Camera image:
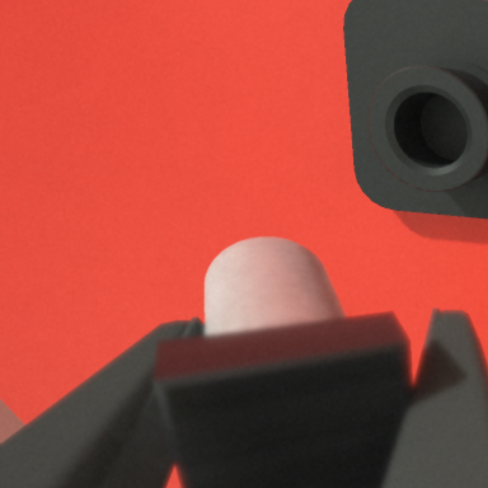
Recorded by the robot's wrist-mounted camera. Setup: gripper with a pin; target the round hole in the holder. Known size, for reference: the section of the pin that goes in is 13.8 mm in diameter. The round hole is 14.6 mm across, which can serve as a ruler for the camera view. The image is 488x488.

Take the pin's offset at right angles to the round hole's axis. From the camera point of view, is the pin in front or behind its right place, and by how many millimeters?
Behind, 11.6 mm
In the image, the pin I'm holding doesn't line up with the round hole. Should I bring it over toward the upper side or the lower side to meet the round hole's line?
upper
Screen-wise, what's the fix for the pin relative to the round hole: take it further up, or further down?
Take it further up on the screen.
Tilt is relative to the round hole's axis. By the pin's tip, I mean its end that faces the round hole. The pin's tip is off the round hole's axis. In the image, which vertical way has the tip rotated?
Up
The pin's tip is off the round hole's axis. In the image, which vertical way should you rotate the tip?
Down
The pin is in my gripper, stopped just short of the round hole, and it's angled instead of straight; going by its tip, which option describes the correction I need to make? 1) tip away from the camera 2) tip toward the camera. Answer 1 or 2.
2
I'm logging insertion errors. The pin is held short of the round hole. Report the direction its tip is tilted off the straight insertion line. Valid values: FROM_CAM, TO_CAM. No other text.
FROM_CAM
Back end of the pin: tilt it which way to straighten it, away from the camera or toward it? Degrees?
Away from the camera, 30°
